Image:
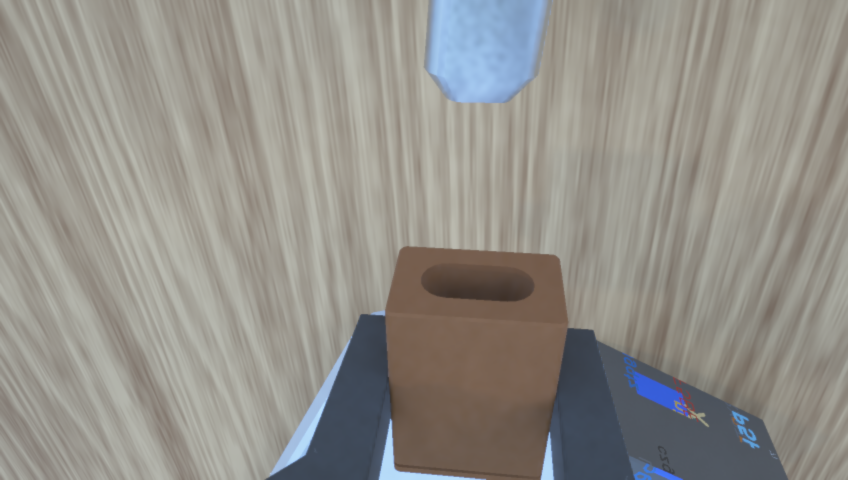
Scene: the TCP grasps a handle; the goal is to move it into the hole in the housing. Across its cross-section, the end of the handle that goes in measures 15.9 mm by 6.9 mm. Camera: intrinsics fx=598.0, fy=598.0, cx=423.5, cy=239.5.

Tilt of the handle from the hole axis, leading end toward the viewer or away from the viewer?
away
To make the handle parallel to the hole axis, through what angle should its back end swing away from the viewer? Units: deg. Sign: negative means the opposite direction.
2
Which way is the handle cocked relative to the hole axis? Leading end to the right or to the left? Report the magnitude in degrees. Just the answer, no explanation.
5° left
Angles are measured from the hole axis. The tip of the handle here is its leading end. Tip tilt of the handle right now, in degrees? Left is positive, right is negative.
+5°
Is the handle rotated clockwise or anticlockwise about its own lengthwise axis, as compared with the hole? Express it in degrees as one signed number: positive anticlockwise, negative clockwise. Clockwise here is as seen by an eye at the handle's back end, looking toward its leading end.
13
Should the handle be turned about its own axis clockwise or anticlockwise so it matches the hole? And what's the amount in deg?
13° clockwise
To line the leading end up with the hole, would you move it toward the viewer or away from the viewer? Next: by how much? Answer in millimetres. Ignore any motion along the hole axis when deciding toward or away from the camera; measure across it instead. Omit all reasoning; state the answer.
6.8 mm toward
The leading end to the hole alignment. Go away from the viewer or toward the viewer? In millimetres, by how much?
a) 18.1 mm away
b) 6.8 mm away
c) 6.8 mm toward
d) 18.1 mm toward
c
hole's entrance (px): x=477, y=281
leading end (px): x=477, y=96
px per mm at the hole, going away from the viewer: 4.0
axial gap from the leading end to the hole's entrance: 27.7 mm
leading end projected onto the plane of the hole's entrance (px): x=470, y=255
